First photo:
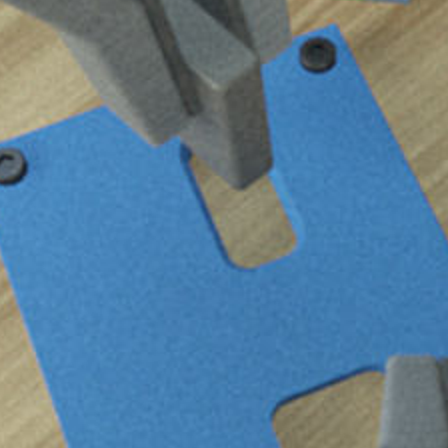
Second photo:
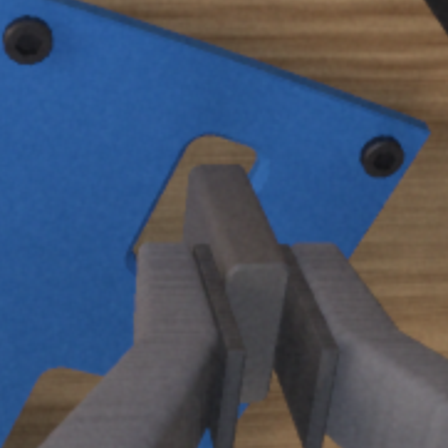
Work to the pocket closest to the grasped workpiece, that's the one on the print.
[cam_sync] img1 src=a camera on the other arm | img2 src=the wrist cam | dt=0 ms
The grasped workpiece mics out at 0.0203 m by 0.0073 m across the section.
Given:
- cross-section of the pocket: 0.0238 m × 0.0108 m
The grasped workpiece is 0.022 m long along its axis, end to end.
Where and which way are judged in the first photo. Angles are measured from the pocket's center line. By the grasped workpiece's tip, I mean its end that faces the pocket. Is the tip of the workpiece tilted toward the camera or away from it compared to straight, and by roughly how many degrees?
Toward the camera, 5.1°
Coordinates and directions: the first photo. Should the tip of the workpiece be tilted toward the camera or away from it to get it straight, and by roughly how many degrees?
Away from the camera, 5.1°
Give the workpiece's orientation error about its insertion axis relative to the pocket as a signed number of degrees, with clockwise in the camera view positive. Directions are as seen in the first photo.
-19.5°
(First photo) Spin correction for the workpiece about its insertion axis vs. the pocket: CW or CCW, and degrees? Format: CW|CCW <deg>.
CW 19.5
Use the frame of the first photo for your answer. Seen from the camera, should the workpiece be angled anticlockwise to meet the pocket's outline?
No
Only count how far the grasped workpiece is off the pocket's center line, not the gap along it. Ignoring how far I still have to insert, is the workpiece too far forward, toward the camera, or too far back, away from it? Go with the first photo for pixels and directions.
It's too far back.
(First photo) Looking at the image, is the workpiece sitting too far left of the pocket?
Yes
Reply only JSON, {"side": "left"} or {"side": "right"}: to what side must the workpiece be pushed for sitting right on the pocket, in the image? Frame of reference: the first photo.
{"side": "right"}
